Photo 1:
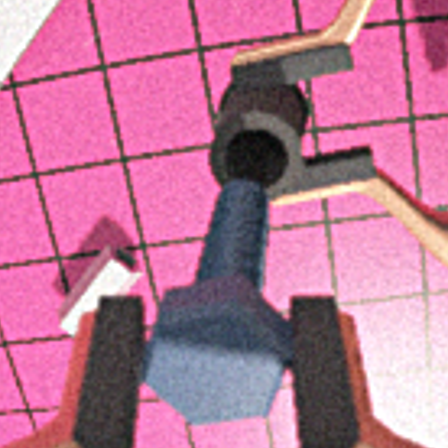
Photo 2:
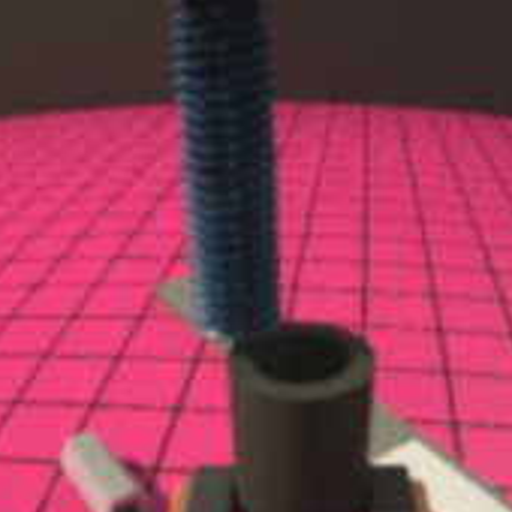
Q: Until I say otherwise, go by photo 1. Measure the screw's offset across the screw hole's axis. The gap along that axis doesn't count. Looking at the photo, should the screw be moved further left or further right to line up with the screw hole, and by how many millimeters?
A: Further right, 1 mm
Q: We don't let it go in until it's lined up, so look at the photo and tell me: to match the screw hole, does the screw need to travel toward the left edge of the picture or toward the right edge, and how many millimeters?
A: Toward the right edge, 1 mm
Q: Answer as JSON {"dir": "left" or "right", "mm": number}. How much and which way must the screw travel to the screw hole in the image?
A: {"dir": "right", "mm": 1}
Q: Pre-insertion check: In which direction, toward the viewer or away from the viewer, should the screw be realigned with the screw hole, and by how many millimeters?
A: Toward the viewer, 8 mm
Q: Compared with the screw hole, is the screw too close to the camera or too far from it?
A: Too far
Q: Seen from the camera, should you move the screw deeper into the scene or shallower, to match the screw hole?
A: Shallower
